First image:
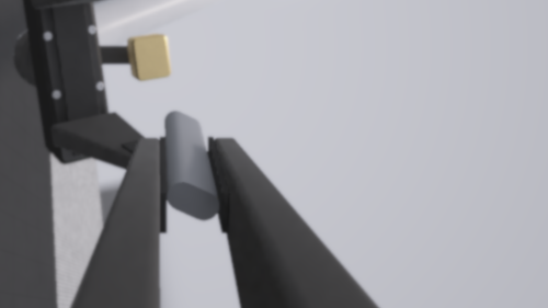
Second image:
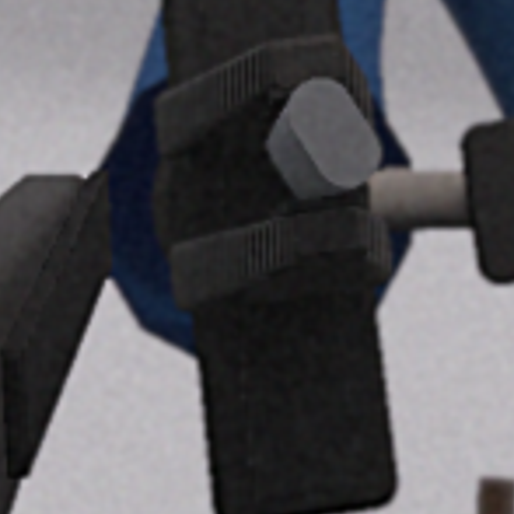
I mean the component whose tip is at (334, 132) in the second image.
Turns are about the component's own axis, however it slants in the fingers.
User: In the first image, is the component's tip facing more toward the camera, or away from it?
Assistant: Away

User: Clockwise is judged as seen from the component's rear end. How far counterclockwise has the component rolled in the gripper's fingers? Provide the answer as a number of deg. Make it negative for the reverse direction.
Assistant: -26

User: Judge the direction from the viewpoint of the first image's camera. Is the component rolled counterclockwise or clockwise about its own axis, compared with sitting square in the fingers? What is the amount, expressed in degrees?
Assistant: Clockwise, 26°
